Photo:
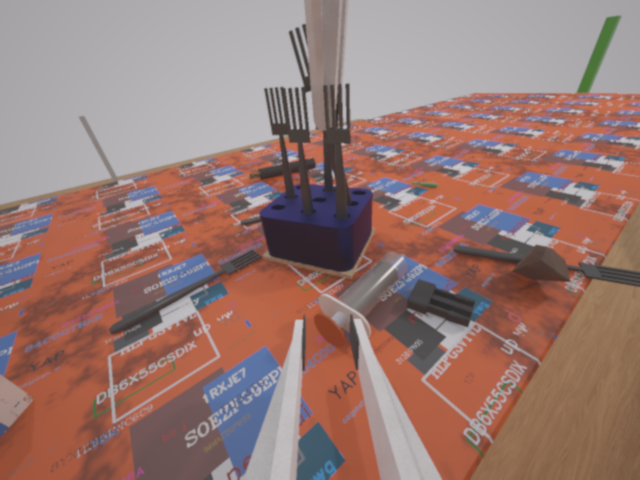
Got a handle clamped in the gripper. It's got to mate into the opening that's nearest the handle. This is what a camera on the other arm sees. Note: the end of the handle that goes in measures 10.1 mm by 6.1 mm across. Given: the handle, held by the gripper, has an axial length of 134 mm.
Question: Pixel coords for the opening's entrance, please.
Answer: (351, 203)
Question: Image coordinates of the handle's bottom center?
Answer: (347, 204)
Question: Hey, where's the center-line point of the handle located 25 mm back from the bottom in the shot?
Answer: (340, 179)
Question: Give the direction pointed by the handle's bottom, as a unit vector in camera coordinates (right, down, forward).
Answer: [0.29, 0.82, 0.50]
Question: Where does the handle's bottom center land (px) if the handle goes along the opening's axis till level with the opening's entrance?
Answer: (347, 206)
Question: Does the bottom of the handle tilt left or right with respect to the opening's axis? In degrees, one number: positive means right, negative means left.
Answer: 12
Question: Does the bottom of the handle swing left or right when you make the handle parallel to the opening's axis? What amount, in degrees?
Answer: 12° left
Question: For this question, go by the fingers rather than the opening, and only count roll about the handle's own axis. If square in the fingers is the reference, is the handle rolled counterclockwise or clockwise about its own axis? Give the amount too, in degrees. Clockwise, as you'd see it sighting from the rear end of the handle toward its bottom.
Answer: Hard to tell from this view: probably between 10° clockwise and 32° counterclockwise. A closer look or another angle would help.
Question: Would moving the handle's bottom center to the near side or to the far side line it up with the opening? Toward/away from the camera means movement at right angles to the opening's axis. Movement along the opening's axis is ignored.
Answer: far side
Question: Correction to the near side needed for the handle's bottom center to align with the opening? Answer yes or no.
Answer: no
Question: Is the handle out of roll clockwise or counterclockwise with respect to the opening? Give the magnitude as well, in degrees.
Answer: Can't tell exactly from this view: probably between 36° clockwise and 6° counterclockwise. I'd look again from closer, or from another side.
